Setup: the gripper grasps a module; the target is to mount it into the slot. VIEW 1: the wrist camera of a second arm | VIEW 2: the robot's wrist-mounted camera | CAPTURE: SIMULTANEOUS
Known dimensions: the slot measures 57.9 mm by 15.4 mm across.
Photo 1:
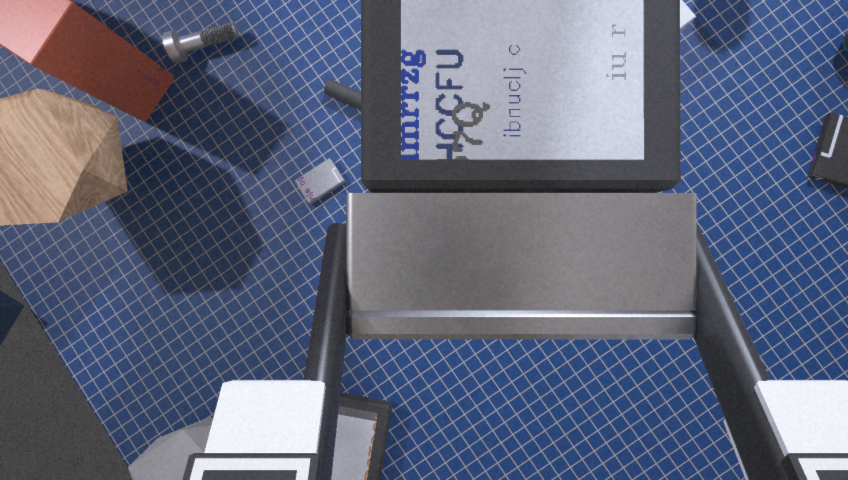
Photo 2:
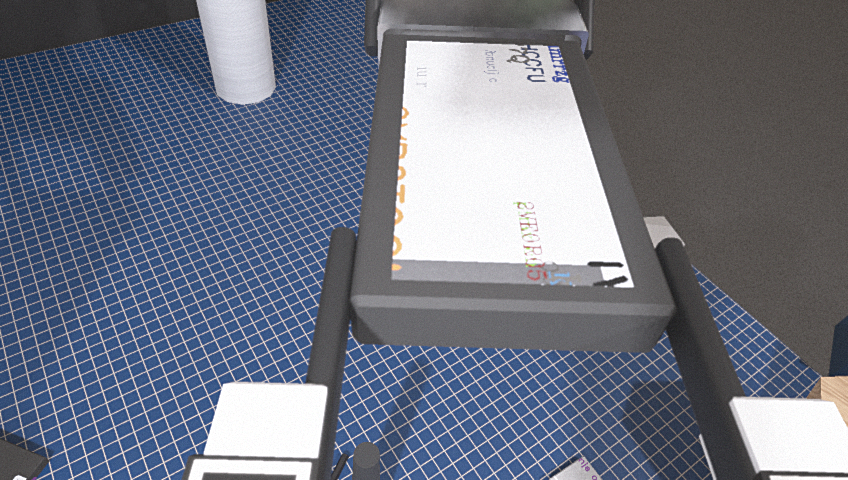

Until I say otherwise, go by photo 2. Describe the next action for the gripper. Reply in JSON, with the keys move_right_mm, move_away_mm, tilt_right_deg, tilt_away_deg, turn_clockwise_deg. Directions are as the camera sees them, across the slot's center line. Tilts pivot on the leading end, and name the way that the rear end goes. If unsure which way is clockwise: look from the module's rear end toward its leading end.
{"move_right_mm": 0.4, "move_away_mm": 0.1, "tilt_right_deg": 0, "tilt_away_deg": 0, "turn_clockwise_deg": 0}

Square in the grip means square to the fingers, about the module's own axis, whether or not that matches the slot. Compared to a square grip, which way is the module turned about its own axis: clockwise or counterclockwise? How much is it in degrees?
0 degrees
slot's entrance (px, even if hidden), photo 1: x=513, y=198
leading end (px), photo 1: x=515, y=192
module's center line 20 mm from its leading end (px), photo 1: x=515, y=85
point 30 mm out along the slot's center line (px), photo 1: x=513, y=38
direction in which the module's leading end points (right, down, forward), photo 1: [0.00, 1.00, -0.01]
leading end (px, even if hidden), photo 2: x=479, y=58
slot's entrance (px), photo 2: x=480, y=56
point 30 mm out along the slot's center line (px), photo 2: x=486, y=114
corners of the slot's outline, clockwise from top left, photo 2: x=382, y=28, x=583, y=35, x=571, y=83, x=383, y=76
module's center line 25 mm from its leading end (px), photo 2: x=484, y=106
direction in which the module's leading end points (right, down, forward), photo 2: [0.02, -0.73, 0.68]
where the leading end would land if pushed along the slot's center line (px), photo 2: x=479, y=56
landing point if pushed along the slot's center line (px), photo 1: x=515, y=198
